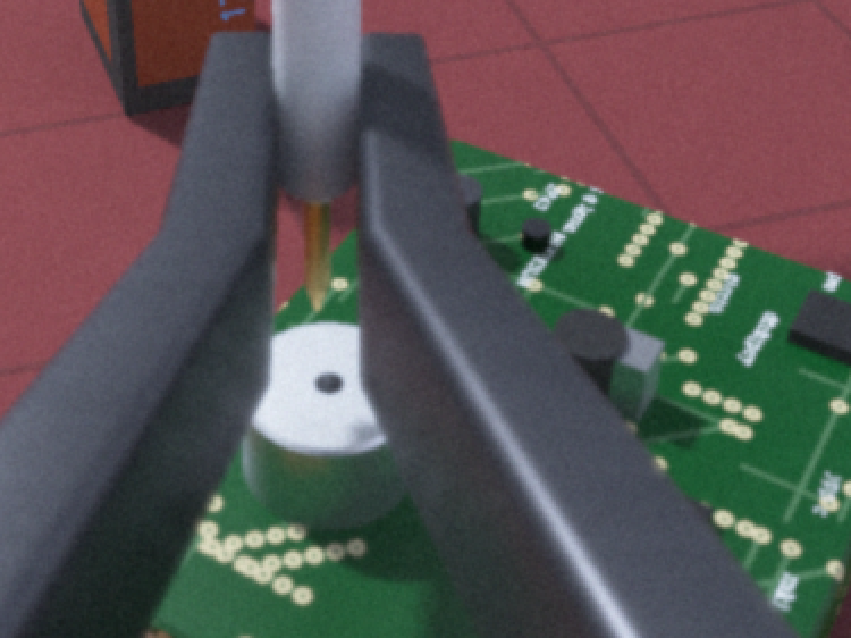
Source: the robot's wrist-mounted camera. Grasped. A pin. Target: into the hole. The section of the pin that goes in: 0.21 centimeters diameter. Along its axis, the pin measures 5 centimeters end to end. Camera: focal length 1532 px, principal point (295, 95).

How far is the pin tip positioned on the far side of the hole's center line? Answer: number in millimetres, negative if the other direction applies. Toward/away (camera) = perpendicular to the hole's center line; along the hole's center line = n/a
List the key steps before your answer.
Tip at (317, 309), hole at (329, 383)
Gap along the axis ≈ 8.5 mm
Pushed straight in, it lands at (317, 382)
Its miss has a component of 1.2 px to the far side
Scale that way ≈ 8.6 px/mm
Offset = 1.2 / 8.6 = 0.1 mm
Answer: 0.1

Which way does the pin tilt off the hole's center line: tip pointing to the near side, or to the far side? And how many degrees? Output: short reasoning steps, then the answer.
If it were straight, the pin would be seen about 46° from end-on
It's seen about 46° from end-on
Its upper end leans 46 - 46 = 0°
Answer: 0 degrees
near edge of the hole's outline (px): (329, 394)
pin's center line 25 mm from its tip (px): (316, 58)
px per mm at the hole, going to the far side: 8.6
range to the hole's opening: 13.3 cm
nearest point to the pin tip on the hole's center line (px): (329, 310)
